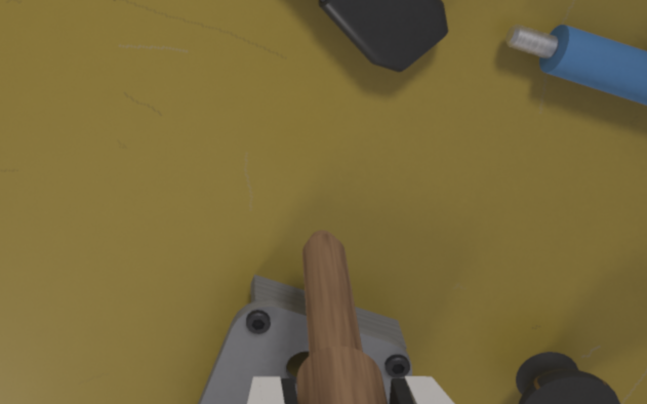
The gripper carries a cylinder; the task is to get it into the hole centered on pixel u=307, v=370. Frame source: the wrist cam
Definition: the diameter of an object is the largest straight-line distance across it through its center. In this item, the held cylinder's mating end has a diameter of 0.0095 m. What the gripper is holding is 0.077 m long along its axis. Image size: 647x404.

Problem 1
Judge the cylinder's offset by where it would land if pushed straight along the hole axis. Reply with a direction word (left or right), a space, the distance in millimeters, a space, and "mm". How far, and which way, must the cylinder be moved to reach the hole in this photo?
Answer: left 8 mm
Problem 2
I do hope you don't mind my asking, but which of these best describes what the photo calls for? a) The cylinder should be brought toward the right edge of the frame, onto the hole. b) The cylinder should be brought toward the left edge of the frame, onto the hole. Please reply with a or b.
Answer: b
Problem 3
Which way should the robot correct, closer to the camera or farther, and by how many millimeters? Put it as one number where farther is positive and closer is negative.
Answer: +43 mm
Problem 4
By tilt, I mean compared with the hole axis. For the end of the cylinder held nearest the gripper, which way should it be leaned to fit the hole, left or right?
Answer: right
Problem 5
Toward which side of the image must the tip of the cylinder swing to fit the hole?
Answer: Left
